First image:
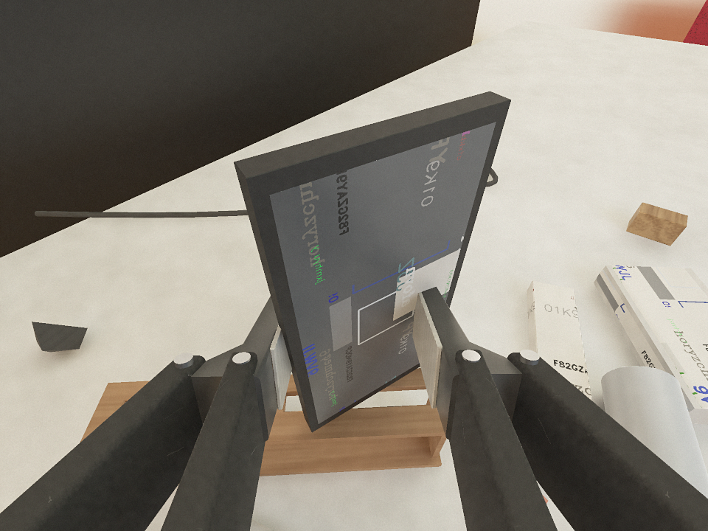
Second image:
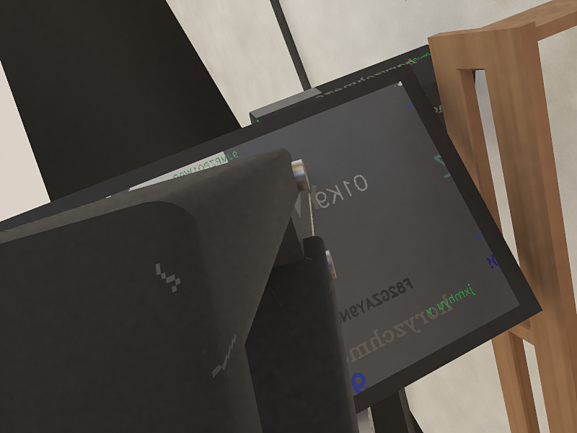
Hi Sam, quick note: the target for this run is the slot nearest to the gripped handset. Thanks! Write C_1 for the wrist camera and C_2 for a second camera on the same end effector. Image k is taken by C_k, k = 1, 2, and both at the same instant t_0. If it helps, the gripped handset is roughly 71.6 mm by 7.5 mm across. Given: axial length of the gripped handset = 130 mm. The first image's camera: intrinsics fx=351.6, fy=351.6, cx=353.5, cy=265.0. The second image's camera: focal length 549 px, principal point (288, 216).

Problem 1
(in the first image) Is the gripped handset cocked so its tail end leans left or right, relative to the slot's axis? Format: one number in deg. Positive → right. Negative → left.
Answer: 0
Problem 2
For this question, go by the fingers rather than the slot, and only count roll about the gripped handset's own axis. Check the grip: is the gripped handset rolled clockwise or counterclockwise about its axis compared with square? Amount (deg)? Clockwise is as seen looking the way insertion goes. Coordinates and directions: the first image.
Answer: 31° counterclockwise
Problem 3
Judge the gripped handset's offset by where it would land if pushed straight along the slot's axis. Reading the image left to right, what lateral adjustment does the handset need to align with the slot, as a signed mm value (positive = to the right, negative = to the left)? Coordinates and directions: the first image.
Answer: -7.1 mm
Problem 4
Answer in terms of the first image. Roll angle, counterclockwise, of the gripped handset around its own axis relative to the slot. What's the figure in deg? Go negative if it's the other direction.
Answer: +29
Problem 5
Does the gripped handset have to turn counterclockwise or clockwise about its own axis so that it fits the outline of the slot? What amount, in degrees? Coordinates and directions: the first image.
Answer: 29° clockwise
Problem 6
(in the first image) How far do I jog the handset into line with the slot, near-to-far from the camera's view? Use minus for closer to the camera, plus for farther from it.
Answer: -4.2 mm
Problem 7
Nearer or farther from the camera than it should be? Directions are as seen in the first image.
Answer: farther
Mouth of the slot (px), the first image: (358, 398)
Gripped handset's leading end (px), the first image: (373, 386)
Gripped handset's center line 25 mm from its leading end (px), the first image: (375, 360)
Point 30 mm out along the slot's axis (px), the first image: (358, 368)
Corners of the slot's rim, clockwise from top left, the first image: (285, 392), (430, 385), (434, 403), (283, 411)
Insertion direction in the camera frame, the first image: [0.01, 0.70, 0.71]
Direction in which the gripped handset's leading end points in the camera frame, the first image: [0.01, 0.70, 0.71]
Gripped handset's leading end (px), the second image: (467, 186)
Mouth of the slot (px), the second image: (495, 207)
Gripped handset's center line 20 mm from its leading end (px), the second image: (403, 216)
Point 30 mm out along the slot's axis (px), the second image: (400, 253)
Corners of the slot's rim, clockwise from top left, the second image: (458, 71), (482, 70), (529, 329), (506, 315)
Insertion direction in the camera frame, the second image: [0.89, -0.39, 0.24]
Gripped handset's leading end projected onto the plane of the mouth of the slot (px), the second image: (482, 179)
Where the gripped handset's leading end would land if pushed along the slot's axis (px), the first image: (373, 390)
